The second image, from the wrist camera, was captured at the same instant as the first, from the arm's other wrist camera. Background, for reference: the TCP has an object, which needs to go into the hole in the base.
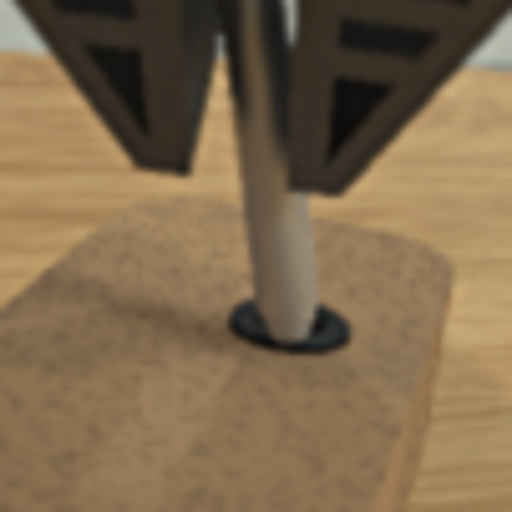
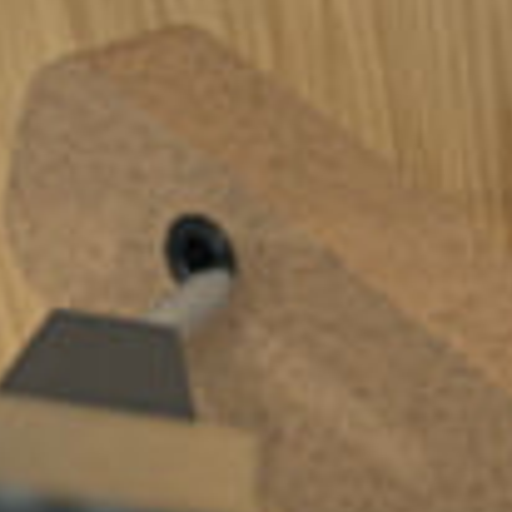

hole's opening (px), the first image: [291, 317]
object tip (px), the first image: [291, 335]
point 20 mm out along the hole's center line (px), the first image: [319, 105]
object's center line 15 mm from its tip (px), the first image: [272, 171]
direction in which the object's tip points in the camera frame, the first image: [0.11, 0.94, 0.34]
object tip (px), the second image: [225, 279]
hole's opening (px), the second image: [195, 260]
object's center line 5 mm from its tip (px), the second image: [196, 301]
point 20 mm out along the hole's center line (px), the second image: [75, 316]
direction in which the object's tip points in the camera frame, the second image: [0.58, -0.56, 0.59]
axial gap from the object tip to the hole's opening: 1 mm
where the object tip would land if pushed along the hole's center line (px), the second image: [228, 278]
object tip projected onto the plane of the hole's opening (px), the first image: [290, 340]

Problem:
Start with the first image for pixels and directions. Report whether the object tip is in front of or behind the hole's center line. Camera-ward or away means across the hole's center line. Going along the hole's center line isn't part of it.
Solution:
in front

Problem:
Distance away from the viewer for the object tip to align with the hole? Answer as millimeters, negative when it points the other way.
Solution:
5

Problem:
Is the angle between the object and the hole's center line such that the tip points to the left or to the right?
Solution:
right

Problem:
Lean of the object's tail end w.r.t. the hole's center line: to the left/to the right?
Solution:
left

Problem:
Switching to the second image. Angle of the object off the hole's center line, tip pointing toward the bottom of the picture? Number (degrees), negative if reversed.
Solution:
-10

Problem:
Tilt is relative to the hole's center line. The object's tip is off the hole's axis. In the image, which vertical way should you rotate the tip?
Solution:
Down
